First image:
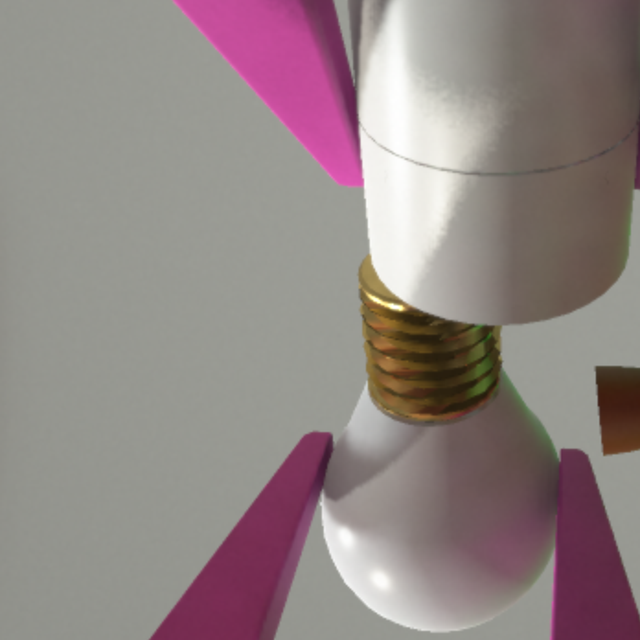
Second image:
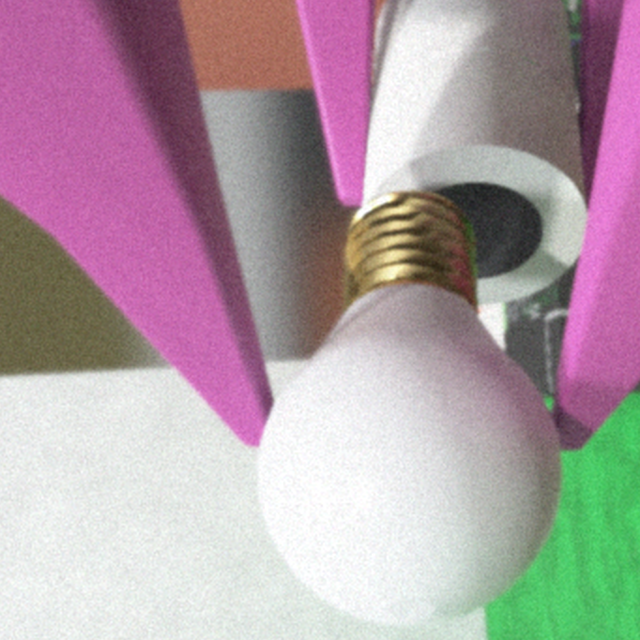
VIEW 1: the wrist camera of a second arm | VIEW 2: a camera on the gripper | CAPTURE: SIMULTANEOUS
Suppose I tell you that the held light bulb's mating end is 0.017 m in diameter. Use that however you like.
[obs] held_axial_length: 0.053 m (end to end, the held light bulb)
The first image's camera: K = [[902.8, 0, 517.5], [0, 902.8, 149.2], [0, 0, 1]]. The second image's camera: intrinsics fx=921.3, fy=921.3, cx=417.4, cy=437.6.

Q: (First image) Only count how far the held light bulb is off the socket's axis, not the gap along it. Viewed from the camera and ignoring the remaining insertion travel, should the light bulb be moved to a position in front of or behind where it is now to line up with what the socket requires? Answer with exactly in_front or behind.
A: behind
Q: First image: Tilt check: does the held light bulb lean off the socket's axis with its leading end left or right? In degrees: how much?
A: left, 1 degree
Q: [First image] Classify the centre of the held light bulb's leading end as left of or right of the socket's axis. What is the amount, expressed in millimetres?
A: left, 8.6 mm
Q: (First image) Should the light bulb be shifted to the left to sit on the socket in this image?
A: No
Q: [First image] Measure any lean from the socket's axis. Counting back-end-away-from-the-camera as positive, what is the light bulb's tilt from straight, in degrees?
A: -4 degrees
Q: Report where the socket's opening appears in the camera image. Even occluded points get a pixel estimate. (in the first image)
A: (500, 240)
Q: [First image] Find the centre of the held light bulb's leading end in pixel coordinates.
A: (427, 264)
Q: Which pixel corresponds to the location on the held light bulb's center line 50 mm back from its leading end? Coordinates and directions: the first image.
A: (449, 564)
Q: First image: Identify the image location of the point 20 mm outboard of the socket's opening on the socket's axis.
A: (500, 368)
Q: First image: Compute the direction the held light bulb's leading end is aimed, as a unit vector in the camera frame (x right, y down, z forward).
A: [-0.02, -0.90, -0.43]
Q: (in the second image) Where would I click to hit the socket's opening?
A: (474, 233)
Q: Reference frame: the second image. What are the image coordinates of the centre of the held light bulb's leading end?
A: (410, 237)
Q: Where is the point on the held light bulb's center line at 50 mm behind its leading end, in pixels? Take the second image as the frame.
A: (411, 582)
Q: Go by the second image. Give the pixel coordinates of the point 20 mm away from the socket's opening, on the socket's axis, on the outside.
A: (475, 354)
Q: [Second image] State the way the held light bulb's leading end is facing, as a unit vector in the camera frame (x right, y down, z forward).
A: [-0.01, -0.82, 0.58]
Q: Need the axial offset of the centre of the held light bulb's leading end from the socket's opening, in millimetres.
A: 2.5 mm
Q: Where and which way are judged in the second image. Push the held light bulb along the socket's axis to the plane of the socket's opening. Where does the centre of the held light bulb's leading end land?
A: (411, 223)
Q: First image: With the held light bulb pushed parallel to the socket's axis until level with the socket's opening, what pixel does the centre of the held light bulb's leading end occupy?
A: (426, 246)
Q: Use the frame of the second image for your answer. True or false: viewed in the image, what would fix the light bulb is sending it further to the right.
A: True
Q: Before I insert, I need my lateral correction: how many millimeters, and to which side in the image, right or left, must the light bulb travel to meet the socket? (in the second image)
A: 8.4 mm, right
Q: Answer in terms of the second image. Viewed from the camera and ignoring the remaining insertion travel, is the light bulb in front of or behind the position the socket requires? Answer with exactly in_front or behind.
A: in_front
